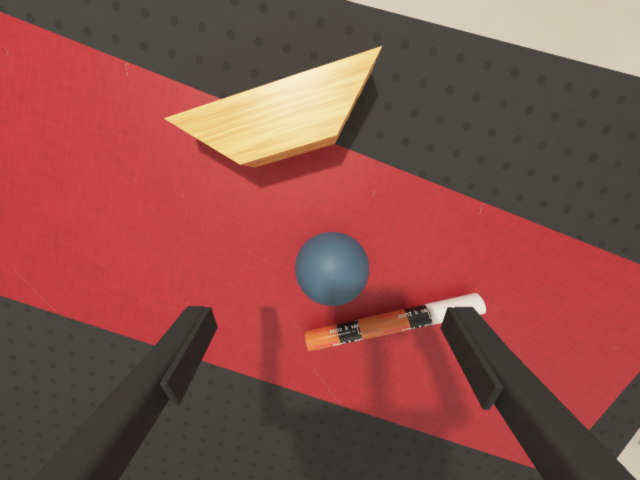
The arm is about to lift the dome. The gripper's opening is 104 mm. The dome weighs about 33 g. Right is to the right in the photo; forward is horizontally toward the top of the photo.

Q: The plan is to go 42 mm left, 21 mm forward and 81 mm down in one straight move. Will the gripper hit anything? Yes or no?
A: Yes
